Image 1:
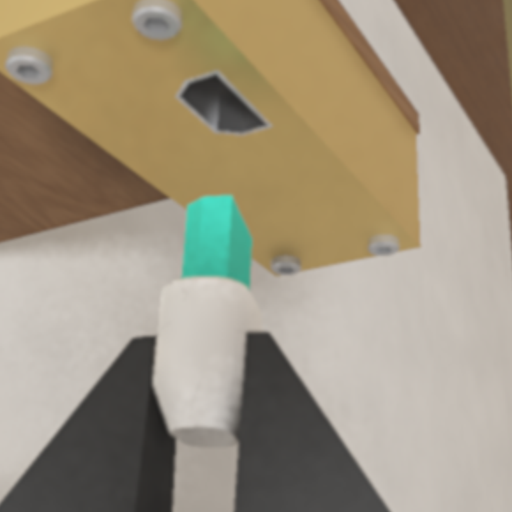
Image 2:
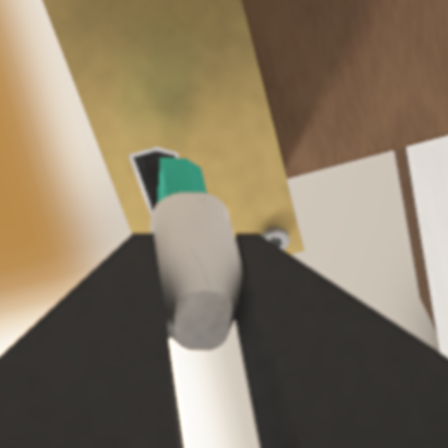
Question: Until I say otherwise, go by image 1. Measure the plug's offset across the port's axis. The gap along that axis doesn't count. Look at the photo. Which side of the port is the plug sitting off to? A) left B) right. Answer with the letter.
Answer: B
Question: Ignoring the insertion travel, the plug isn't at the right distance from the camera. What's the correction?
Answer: Bring it closer to the camera.
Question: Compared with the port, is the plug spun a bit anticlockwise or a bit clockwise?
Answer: clockwise
